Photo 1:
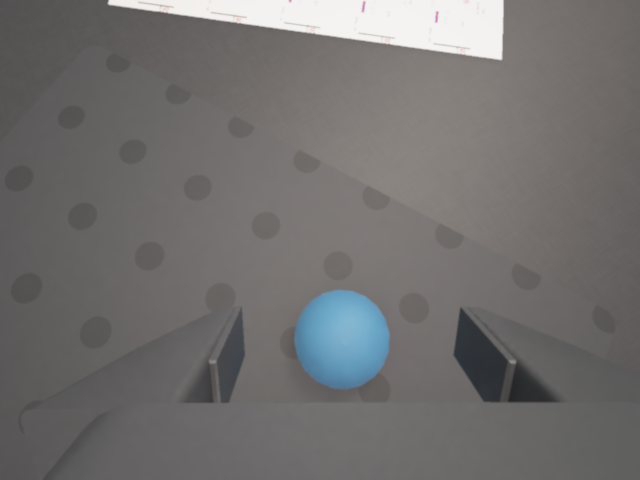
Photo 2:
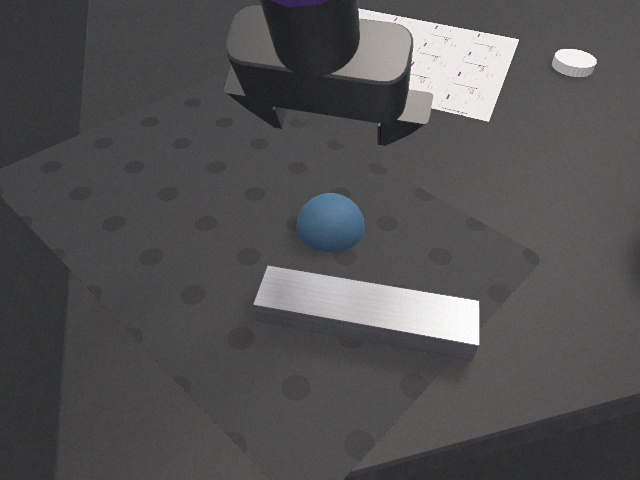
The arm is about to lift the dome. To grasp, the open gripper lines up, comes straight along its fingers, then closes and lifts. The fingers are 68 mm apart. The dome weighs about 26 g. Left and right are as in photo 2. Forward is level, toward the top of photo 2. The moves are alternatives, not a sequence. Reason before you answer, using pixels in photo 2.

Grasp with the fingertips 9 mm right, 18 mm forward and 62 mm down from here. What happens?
Open fingertips: (298, 172) and (380, 186)
Their height above the table: 29 mm
Way in: clear.
Between the pads: nothing. They close 4 mm to the side of it.
Answer: The fingers miss it, and close on air.

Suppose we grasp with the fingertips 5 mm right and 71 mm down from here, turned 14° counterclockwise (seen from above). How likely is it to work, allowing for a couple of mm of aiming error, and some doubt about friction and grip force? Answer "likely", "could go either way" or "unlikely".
Open fingertips: (291, 200) and (377, 202)
Their height above the table: 21 mm
Way in: clear.
The fingers overlap it by 12 mm from their tips.
They meet a corner or a slope.
That's too steep for friction to hold.
Answer: unlikely

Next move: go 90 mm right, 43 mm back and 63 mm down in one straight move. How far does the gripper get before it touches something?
Path of the gripper's tip: (331, 125) to (452, 235)
Height above the table: 91 mm to 28 mm
Nothing is in the way.
Answer: All the way
